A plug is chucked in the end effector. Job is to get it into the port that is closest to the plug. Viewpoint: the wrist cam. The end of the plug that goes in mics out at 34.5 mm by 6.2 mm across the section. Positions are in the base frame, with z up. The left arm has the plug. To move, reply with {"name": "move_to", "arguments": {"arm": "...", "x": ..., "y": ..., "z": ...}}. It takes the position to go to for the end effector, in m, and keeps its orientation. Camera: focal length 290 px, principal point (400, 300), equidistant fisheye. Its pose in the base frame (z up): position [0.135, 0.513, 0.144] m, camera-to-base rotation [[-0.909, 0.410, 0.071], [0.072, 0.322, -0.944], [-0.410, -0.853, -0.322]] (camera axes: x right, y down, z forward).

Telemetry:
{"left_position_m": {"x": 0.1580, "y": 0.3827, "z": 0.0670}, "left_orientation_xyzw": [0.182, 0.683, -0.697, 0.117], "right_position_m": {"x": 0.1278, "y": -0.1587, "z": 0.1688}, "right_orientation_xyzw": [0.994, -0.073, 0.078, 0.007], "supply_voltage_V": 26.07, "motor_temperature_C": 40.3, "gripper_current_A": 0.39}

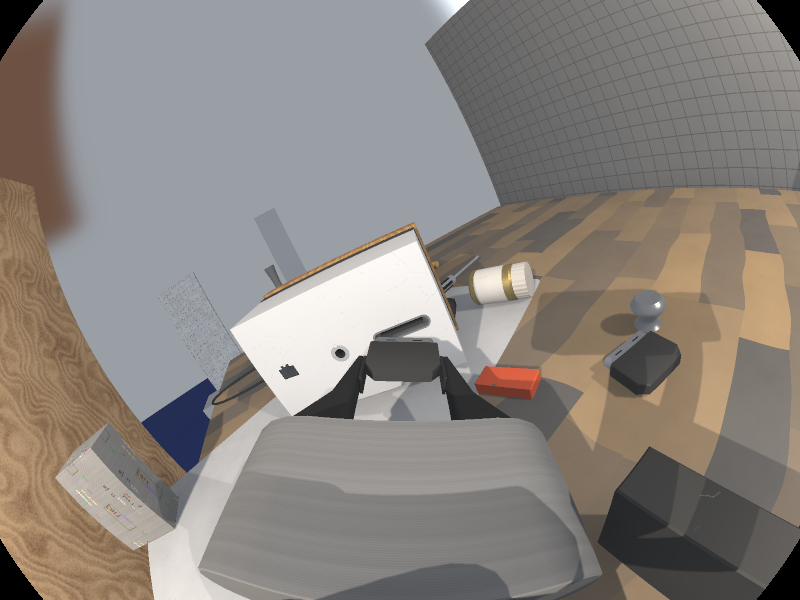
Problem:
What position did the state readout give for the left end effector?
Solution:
{"x": 0.1580, "y": 0.3827, "z": 0.0670}

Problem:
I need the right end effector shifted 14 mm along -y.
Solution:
{"name": "move_to", "arguments": {"arm": "right", "x": 0.1278, "y": -0.1727, "z": 0.1688}}
